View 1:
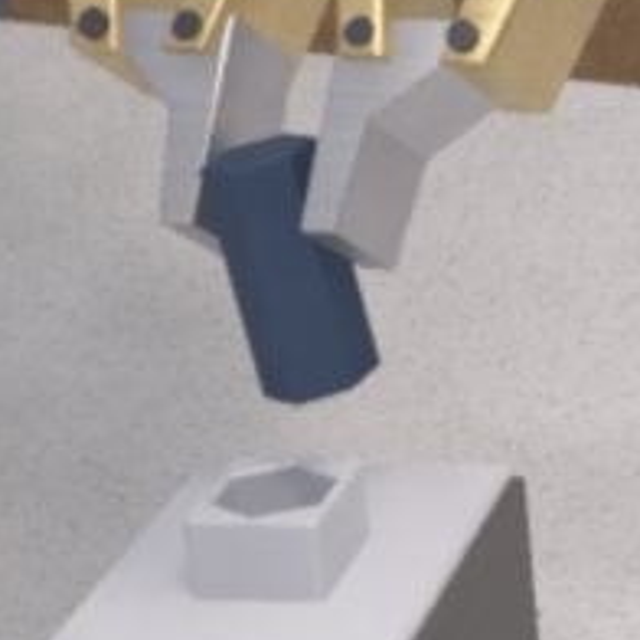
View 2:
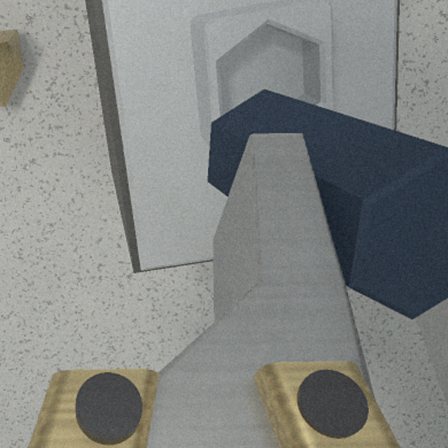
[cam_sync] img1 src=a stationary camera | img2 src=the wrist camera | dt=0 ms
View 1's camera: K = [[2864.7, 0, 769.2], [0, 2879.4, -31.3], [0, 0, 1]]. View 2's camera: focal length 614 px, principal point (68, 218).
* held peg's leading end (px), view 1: (323, 383)
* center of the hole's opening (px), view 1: (274, 488)
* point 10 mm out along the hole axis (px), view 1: (267, 420)
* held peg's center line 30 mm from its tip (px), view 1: (265, 177)
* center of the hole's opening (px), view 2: (271, 82)
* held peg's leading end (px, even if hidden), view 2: (256, 148)
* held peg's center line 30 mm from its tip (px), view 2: (403, 225)
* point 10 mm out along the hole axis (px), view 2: (293, 94)
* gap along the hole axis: 13.0 mm
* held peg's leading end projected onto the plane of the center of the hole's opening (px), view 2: (233, 126)
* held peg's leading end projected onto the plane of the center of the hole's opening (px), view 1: (332, 470)

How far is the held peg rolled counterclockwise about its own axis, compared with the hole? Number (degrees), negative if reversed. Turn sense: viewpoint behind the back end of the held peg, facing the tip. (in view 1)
-9

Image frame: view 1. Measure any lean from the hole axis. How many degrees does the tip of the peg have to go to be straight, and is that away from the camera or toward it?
4°, away from the camera

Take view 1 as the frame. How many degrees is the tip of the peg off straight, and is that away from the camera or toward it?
4°, toward the camera

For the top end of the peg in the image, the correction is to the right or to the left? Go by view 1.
right

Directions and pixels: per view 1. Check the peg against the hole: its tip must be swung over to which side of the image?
Left

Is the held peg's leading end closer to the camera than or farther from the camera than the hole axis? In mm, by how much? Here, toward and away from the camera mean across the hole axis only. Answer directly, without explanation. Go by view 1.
farther, 3.2 mm

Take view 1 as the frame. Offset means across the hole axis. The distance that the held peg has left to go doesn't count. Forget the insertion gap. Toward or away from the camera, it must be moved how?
Toward the camera

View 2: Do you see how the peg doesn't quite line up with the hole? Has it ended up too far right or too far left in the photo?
It's ended up too far left.

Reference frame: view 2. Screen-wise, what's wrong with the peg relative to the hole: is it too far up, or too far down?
It's too far down on the screen.

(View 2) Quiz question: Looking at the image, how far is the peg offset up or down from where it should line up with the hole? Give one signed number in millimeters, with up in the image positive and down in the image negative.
-6.9 mm
